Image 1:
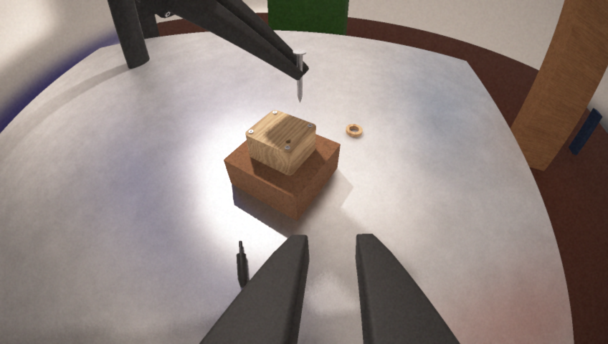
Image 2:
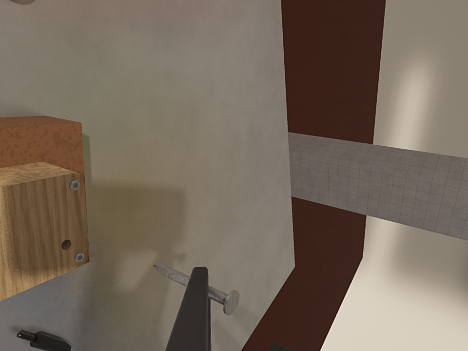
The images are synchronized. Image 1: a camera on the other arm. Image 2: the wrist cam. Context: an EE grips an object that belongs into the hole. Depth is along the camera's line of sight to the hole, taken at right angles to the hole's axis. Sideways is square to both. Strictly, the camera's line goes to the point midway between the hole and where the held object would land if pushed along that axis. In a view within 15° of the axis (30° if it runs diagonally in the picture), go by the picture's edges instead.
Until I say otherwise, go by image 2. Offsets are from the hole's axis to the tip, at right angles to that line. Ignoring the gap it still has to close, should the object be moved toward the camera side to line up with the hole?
Yes
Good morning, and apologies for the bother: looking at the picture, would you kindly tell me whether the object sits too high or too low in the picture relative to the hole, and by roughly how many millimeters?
Too high, by 8.9 mm
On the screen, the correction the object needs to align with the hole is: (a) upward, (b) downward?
(b) downward
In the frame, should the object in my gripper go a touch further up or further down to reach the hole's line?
down
